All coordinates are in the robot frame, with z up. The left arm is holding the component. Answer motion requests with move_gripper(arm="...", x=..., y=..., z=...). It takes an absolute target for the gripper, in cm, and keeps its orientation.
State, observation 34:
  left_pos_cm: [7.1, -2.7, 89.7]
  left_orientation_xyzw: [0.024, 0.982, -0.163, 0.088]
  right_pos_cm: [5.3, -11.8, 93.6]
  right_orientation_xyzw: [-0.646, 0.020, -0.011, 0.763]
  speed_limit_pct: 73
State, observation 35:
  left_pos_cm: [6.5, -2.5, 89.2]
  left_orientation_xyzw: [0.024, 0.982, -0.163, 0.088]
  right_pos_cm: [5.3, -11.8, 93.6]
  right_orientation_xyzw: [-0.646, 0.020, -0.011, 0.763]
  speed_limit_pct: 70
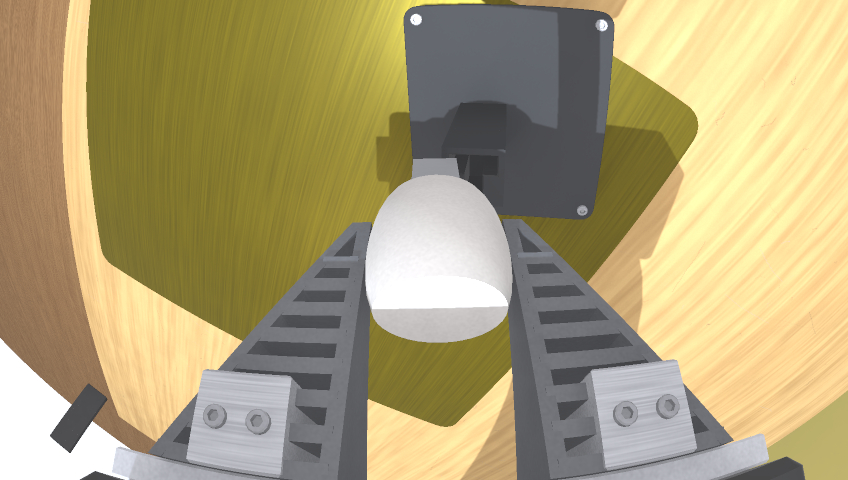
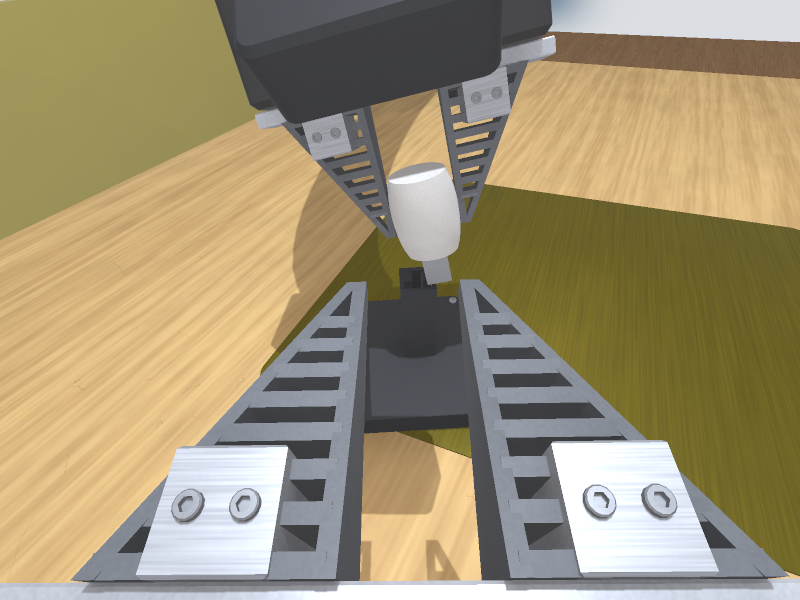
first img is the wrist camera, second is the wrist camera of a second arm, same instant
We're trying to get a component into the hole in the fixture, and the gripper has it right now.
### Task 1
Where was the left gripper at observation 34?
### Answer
[7.1, -2.7, 89.7]
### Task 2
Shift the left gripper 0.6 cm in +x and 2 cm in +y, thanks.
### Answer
move_gripper(arm="left", x=7.1, y=-0.5, z=89.2)
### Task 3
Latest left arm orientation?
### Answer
[0.024, 0.982, -0.163, 0.088]
